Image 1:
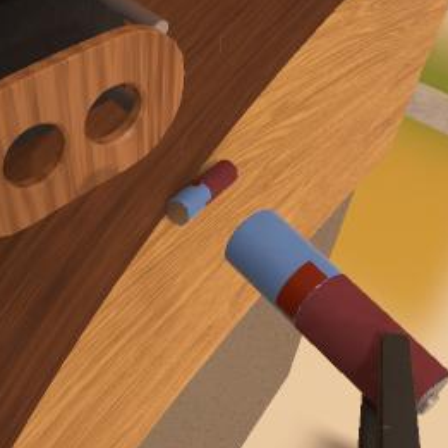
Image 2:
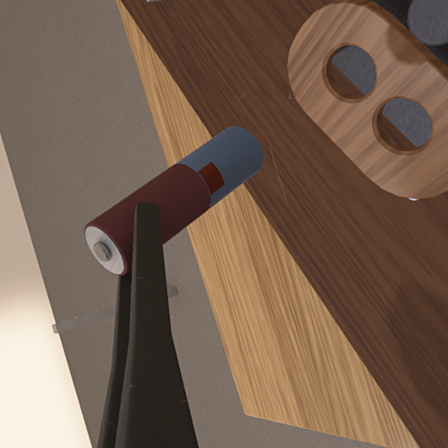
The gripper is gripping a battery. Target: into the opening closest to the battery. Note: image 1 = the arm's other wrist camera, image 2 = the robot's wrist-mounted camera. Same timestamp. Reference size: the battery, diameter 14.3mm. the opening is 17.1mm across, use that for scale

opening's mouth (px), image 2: [348, 74]
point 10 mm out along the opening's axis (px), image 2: [329, 86]
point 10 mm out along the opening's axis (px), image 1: [139, 136]
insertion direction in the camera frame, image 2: [0.74, -0.51, 0.44]
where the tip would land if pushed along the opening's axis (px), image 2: [350, 79]
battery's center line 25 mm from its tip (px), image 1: [333, 313]
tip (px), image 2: [242, 150]

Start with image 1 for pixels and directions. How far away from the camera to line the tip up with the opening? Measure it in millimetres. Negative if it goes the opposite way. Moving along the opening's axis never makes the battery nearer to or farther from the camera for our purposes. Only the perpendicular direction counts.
1.5

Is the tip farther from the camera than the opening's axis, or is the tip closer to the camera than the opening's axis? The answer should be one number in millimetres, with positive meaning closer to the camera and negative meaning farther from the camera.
1.5

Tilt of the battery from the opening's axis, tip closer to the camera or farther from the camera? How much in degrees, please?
1° farther
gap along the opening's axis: 51.3 mm
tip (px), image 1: [250, 235]
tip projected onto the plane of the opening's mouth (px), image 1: [110, 116]
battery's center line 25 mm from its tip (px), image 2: [178, 196]
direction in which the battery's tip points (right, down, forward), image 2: [0.71, -0.54, 0.45]

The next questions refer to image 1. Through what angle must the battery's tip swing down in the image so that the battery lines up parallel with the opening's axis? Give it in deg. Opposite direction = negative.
2
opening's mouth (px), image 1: [115, 116]
